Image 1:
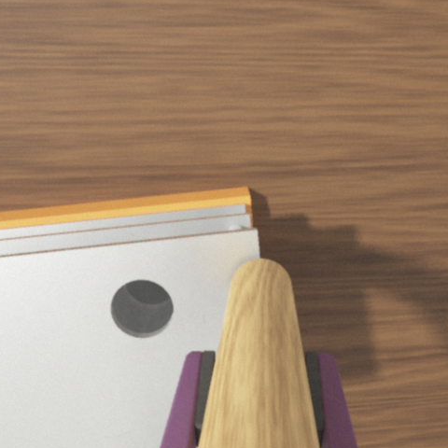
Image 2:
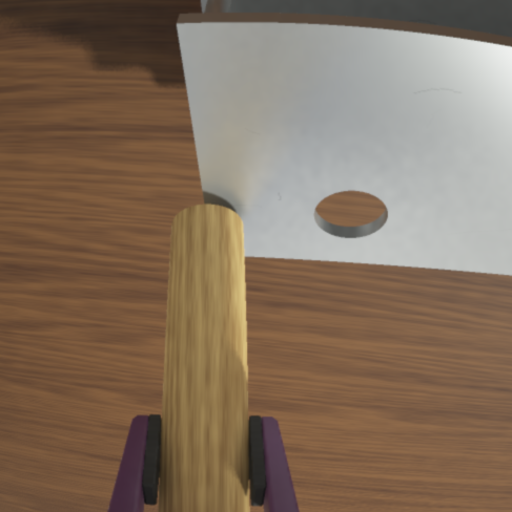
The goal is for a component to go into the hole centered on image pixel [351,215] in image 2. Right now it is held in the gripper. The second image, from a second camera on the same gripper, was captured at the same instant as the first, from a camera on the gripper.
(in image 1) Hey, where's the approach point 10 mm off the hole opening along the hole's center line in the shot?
(138,321)
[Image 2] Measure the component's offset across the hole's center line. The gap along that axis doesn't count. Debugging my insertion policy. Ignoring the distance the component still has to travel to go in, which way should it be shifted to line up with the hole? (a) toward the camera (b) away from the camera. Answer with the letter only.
a
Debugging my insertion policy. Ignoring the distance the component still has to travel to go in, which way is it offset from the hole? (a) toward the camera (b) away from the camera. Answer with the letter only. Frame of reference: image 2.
b
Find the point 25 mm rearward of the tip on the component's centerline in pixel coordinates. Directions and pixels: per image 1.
(260,317)
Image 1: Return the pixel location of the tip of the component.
(261,288)
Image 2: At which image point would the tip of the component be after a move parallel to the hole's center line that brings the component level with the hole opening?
(209,216)
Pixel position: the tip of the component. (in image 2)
(207,227)
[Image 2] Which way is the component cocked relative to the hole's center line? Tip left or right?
Left
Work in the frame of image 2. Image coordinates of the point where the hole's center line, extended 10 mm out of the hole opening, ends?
(352,247)
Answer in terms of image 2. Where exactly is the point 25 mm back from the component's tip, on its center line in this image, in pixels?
(206,312)
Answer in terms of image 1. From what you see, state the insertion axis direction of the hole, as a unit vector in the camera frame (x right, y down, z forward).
[-0.10, -0.25, 0.96]
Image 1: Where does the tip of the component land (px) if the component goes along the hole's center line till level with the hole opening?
(259,284)
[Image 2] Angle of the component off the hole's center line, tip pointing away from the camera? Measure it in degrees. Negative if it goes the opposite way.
-1
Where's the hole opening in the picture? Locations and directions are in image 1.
(142,309)
